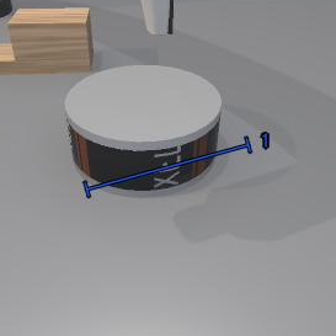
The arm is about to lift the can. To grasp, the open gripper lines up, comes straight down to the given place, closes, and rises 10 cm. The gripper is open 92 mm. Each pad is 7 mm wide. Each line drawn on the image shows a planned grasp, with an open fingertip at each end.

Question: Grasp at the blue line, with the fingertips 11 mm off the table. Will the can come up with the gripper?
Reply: No
